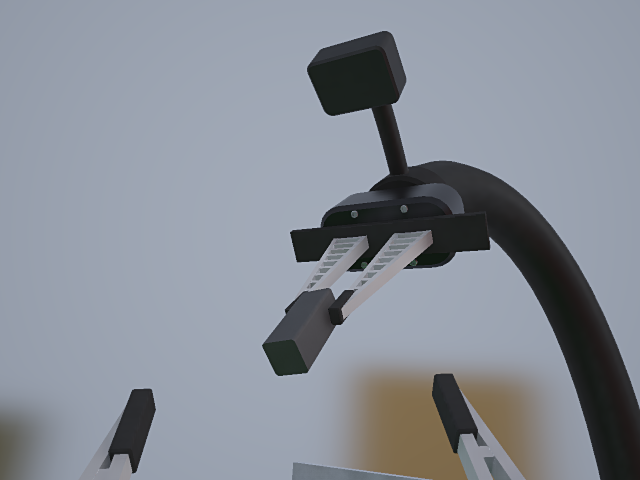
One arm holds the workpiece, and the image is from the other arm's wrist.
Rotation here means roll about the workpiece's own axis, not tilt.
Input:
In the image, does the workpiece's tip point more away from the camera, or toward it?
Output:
Toward
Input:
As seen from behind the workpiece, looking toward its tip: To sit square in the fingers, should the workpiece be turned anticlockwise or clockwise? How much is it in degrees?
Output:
8 degrees anticlockwise
